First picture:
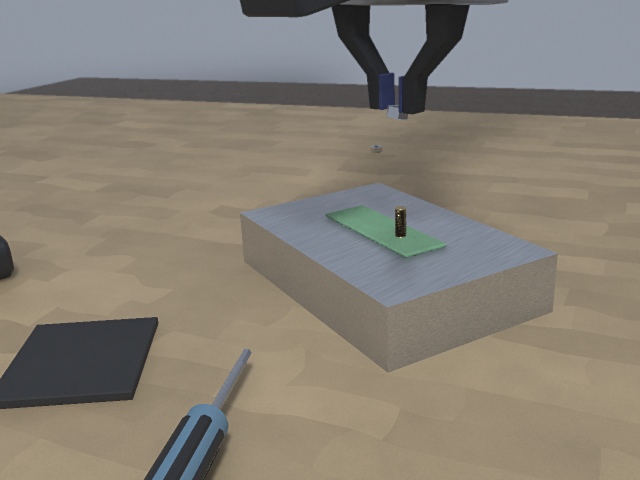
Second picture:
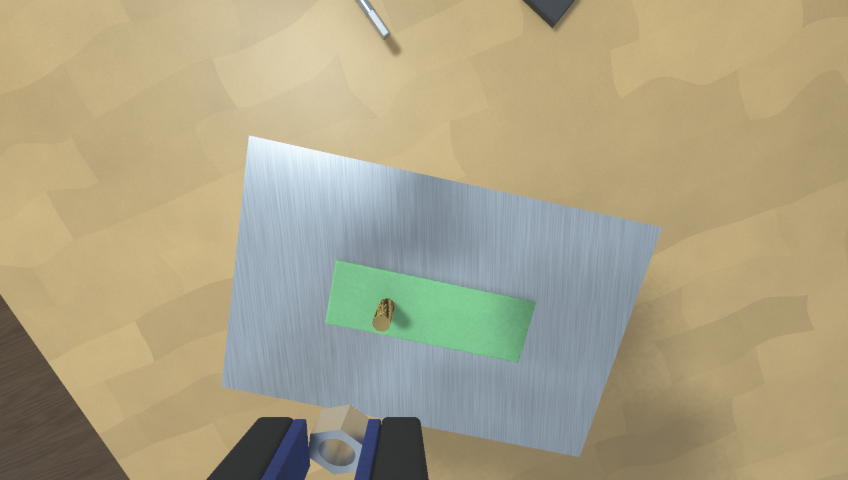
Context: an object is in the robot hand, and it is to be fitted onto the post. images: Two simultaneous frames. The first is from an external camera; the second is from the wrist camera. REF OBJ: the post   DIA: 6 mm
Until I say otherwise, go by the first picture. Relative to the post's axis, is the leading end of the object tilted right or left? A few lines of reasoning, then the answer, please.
Leading end at (396, 117)
10 mm back along its center line: (400, 96)
If it were straight, that would be at (396, 96)
The difference has a component of 3.9 px right
At about 2.14 px/mm, that's 3.9 / 2.14 = 1.8 mm
Its tail end leans asin(1.8 / 10) = 10° that way, so its leading end points left
Final answer: Left
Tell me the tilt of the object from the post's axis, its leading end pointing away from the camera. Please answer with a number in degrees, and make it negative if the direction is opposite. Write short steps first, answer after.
If it were straight, the object would be seen about 79° from end-on
It's seen about 82° from end-on
Its tail end leans 82 - 79 = 3° farther from the camera, so its leading end points closer to the camera
Final answer: -3
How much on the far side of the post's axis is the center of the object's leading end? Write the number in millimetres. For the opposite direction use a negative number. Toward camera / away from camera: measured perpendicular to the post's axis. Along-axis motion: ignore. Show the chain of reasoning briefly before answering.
The first picture: leading end at (396, 117), post at (400, 207)
The second picture: leading end at (347, 425), post at (381, 323)
Let g be the gap along the axis, d the offset away from the first picture's camera, and s the offset to the right in the first picture
s ≈ -1.8 mm
In the first picture it looks 42.7 mm out along the axis: 0.95 g + 0.32 d = 42.7
In the second picture it looks -0.2 mm across the axis (right is positive): 0.86 d - 0.5 s = -0.2
Solving: g = 45.4 mm, d = -1.3 mm
Final answer: -1.3
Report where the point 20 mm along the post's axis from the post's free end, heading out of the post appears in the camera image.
(400, 168)
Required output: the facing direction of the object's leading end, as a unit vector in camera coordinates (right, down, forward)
[-0.15, 0.93, 0.33]
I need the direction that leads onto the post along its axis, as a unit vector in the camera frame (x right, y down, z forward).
[0.04, 0.93, 0.36]
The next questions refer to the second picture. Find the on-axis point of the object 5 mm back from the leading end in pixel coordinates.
(337, 452)
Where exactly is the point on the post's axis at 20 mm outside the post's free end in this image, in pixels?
(370, 358)
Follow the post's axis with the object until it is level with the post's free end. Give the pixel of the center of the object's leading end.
(382, 317)
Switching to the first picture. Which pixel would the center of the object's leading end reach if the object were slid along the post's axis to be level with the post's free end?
(396, 208)
